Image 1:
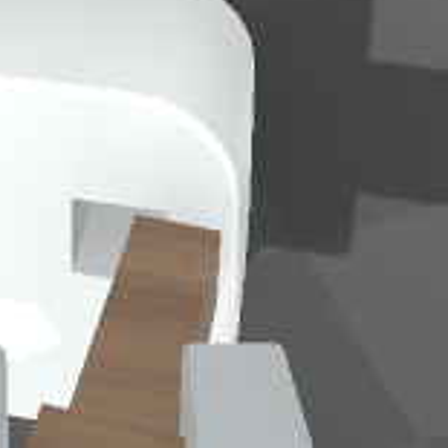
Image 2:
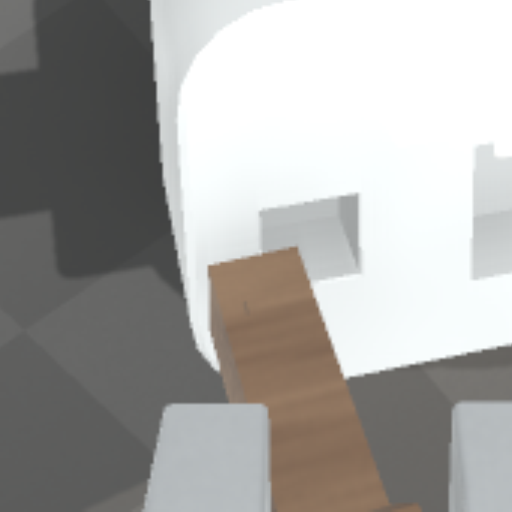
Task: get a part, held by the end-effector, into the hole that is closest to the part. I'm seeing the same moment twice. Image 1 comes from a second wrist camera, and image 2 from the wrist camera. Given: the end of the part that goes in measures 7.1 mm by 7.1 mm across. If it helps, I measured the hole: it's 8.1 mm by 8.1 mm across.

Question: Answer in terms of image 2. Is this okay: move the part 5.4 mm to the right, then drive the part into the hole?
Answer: Not yet. Swing the part's rear end 2° to the left and 7° toward the viewer, pivoting on its leading end. Then make that move, and guide it straight in.
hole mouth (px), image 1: [118, 244]
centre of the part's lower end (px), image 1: [176, 259]
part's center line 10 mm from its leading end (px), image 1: [152, 345]
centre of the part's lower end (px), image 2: [253, 288]
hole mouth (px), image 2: [311, 244]
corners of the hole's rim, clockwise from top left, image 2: [259, 212], [359, 194], [360, 275], [263, 293]
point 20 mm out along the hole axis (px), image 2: [378, 453]
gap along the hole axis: 2.1 mm
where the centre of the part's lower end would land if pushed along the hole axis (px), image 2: [248, 269]
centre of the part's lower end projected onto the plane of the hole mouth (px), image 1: [179, 241]
